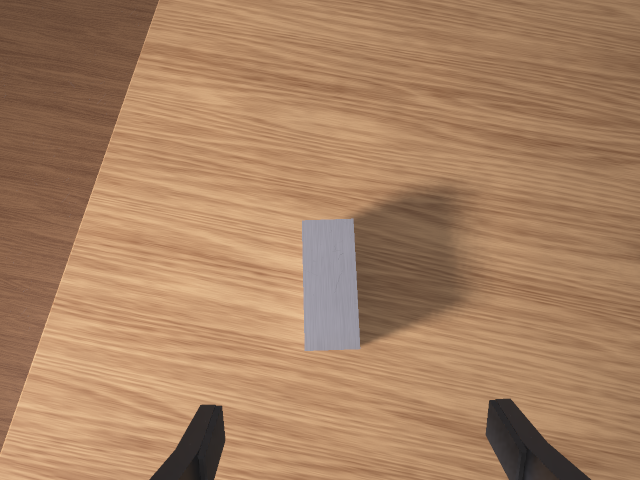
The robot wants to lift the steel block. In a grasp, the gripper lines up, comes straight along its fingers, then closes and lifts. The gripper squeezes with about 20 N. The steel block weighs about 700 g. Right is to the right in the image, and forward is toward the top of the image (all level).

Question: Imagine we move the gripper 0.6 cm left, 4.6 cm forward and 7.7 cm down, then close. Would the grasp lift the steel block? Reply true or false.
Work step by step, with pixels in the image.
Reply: Open fingertips: [250, 304] and [412, 300]
Their height above the table: 4.7 cm
Way in: clear.
Between the pads: nothing. They close 0.2 cm short of it.
Answer: false

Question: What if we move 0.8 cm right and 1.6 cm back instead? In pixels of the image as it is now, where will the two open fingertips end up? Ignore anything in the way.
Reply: [246, 476] and [516, 470]

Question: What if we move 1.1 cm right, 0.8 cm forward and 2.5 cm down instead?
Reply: [268, 390] and [489, 385]

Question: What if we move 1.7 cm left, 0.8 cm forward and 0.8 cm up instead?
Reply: [166, 400] and [440, 394]

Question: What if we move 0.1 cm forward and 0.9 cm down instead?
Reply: [229, 416] and [477, 411]
